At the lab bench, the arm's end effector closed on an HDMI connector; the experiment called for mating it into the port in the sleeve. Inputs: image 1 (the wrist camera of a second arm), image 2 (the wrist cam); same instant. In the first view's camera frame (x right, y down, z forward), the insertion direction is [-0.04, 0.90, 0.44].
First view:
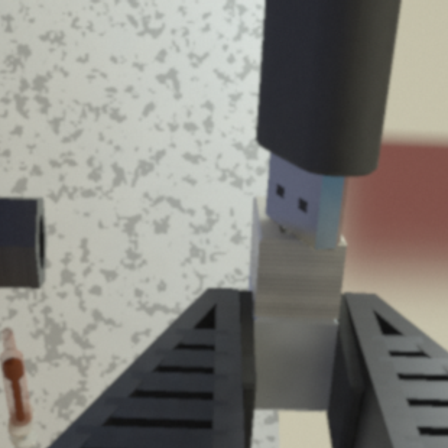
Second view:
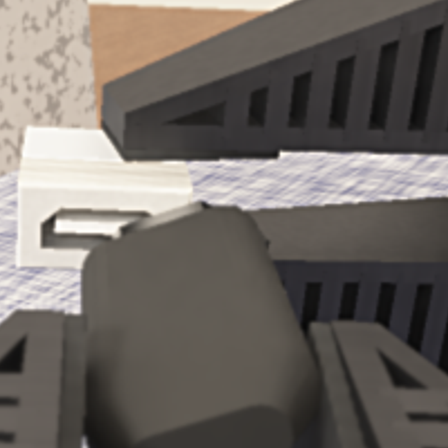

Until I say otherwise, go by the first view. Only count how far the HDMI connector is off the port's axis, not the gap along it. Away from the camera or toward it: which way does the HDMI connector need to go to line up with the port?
away
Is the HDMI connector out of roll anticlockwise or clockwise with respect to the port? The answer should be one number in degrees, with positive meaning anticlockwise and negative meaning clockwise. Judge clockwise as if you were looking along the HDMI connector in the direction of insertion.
21
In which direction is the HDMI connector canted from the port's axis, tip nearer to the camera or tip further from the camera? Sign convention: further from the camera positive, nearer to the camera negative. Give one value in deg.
0
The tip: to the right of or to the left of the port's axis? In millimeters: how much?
Right, 1.2 mm
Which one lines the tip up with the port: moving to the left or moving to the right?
Left
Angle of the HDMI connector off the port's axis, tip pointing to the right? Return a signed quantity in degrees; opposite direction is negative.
-1
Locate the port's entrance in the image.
(296, 216)
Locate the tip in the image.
(304, 231)
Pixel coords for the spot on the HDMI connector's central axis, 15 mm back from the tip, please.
(317, 103)
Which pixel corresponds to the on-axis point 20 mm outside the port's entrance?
(309, 52)
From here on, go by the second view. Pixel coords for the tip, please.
(165, 230)
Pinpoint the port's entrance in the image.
(103, 230)
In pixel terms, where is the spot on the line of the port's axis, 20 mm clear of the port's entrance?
(106, 300)
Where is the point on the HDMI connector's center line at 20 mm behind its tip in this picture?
(178, 298)
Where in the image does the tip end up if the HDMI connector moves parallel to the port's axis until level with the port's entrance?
(164, 229)
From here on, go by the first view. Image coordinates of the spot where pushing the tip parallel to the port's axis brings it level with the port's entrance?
(304, 233)
